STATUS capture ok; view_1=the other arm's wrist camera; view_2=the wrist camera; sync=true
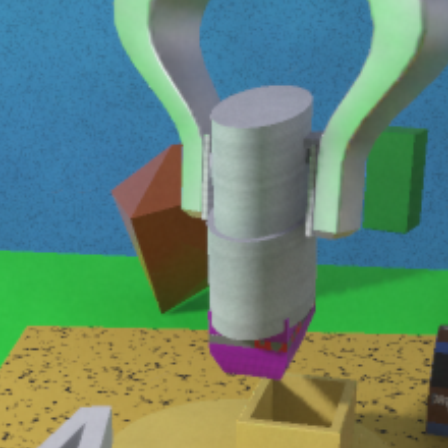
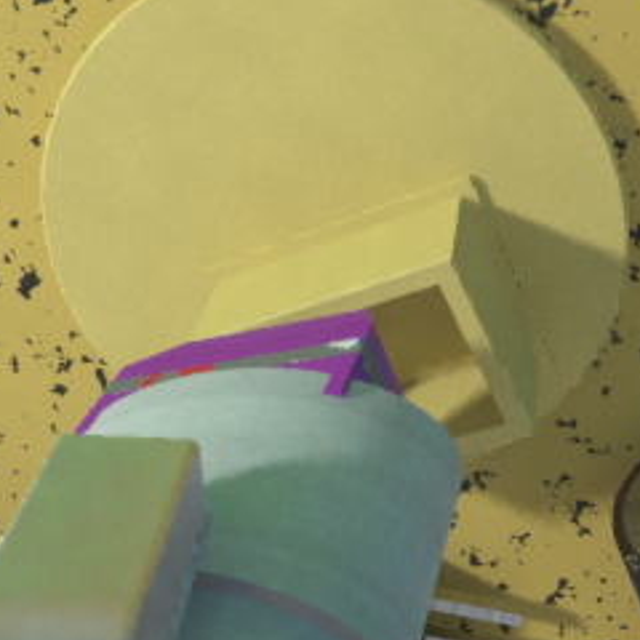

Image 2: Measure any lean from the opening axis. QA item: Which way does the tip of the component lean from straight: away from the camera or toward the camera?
The tip leans 4° toward the camera.

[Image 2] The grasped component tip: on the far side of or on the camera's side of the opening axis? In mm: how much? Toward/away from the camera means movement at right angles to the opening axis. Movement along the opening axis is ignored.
Camera's side, 7.2 mm

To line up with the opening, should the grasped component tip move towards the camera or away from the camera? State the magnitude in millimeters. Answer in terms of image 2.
Away, 7.2 mm

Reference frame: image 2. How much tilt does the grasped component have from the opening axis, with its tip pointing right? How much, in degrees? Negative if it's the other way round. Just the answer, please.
6

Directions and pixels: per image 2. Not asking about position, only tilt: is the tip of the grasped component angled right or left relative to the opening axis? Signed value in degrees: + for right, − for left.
6

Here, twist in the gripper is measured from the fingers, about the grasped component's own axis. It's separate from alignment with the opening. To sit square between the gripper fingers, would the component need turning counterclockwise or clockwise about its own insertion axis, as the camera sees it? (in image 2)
Clockwise

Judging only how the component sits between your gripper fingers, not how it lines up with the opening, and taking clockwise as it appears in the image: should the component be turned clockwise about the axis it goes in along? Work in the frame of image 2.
Yes

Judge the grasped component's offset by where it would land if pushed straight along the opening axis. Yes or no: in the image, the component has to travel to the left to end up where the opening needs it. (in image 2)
No

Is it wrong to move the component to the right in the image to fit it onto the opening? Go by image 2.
No

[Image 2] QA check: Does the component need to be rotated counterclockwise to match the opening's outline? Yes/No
Yes

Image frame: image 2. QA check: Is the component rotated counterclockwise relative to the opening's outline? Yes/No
No
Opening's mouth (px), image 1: (300, 399)
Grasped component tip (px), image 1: (264, 356)
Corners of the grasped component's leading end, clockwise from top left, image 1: (249, 334), (302, 340), (281, 380), (223, 372)
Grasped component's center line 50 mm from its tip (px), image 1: (263, 174)
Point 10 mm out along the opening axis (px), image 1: (301, 365)
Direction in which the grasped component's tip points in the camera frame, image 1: [0.03, 0.88, 0.48]
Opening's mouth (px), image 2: (358, 389)
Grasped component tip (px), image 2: (299, 382)
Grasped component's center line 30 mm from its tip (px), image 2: (196, 581)
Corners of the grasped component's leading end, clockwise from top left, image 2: (187, 342), (366, 308), (414, 424), (238, 448)
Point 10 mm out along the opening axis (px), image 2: (345, 439)
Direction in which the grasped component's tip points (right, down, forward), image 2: [0.29, -0.42, 0.86]
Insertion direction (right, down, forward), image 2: [0.18, -0.39, 0.90]
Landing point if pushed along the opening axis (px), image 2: (318, 327)
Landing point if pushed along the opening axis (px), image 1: (263, 396)

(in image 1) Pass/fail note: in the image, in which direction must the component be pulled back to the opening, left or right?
Right
